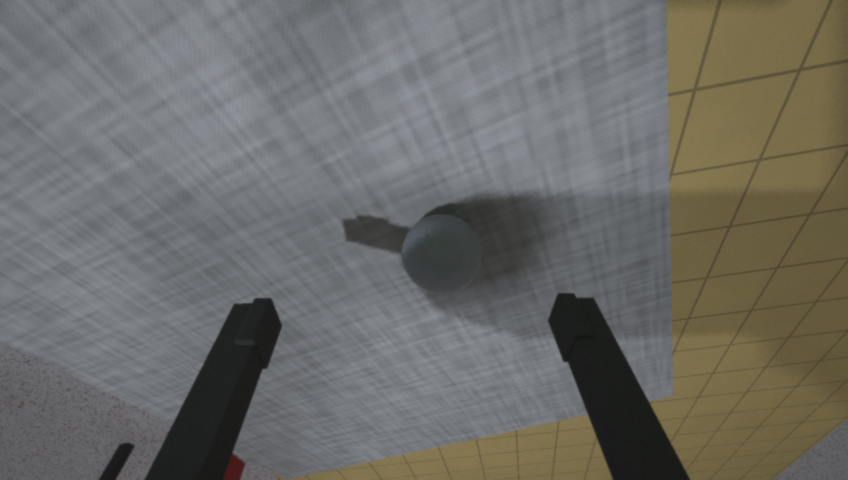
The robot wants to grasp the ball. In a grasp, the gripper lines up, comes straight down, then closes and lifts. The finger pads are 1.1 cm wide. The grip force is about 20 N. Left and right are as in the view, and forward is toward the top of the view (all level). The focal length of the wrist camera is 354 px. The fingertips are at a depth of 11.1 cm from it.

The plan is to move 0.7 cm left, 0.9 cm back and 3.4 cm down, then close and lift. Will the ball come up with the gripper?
Yes

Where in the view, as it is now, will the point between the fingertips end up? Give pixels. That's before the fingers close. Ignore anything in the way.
[398, 258]

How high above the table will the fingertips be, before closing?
1.8 cm
